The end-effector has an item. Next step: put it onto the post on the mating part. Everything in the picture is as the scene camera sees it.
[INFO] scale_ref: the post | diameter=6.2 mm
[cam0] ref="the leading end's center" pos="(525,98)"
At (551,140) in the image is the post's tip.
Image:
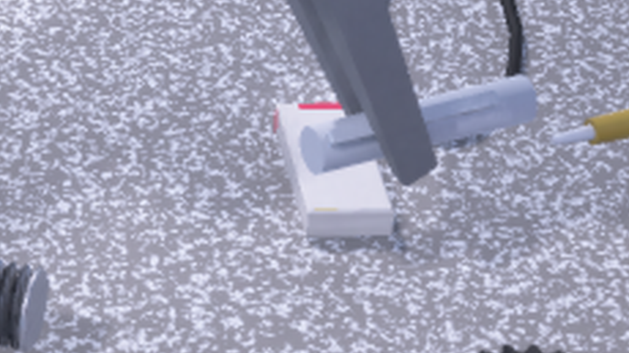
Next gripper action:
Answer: Shift the item 9.4 mm toward the bottom of the picture and 5.2 mm nearer to the camera. Then guide it straight on.
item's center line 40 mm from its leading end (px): (353,140)
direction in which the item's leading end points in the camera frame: [0.86, -0.20, 0.46]
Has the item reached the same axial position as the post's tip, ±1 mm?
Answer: yes
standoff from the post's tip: 0.8 mm
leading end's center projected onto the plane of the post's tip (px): (528,97)
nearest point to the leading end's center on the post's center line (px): (548,141)
